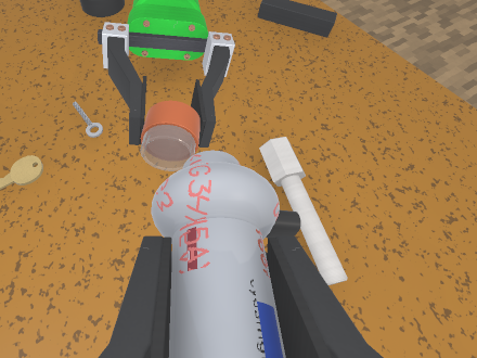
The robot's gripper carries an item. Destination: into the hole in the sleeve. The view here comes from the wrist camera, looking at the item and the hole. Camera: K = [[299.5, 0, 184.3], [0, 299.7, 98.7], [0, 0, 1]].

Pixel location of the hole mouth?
[167, 155]

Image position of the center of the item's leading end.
[211, 168]

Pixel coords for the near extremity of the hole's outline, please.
[168, 139]

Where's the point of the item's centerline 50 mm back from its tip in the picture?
[226, 355]

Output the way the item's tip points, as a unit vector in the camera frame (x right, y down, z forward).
[0.00, -0.65, 0.76]

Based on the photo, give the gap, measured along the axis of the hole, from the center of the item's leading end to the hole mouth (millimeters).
28 mm

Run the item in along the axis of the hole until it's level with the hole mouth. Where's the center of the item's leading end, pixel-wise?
[213, 112]

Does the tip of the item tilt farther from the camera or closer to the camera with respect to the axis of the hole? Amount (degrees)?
farther, 1°

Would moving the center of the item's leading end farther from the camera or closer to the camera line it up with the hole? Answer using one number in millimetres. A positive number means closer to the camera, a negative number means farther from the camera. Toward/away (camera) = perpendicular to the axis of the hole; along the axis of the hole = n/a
-32

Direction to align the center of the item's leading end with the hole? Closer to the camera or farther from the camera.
farther

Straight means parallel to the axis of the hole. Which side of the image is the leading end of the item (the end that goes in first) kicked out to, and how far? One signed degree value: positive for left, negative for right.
6°

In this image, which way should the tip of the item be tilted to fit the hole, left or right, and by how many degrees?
Right, 6 degrees
